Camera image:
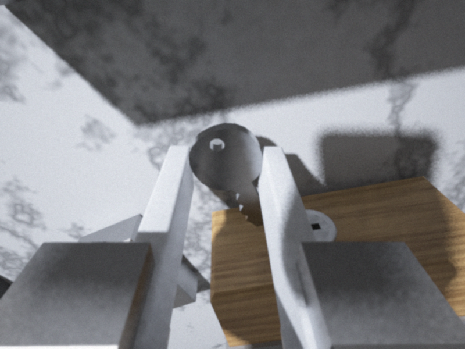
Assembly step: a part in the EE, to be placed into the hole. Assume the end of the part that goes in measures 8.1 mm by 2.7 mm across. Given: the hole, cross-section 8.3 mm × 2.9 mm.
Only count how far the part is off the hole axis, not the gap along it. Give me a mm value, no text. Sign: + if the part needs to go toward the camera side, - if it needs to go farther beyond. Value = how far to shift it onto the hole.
1.2

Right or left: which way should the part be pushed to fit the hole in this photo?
It should be pushed to the right.

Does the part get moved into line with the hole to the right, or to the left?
right

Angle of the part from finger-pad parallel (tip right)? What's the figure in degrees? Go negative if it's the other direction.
24

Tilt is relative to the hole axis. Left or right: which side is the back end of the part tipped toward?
Left

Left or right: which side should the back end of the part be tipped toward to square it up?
Right

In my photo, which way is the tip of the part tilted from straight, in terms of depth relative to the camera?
Away from the camera

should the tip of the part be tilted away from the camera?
no
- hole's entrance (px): (307, 227)
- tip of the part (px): (260, 223)
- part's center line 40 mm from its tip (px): (211, 132)
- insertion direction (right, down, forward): [0.18, 0.80, 0.57]
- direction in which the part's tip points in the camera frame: [0.40, 0.73, 0.56]
